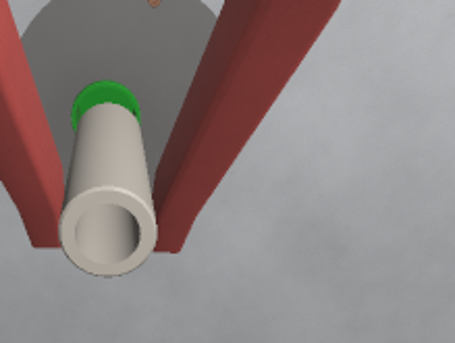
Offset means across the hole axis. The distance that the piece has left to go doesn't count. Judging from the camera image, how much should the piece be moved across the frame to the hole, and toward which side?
1.4 mm toward the left
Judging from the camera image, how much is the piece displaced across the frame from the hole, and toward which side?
1.4 mm toward the right
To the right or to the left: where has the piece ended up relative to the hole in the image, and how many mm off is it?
To the right, 1.4 mm
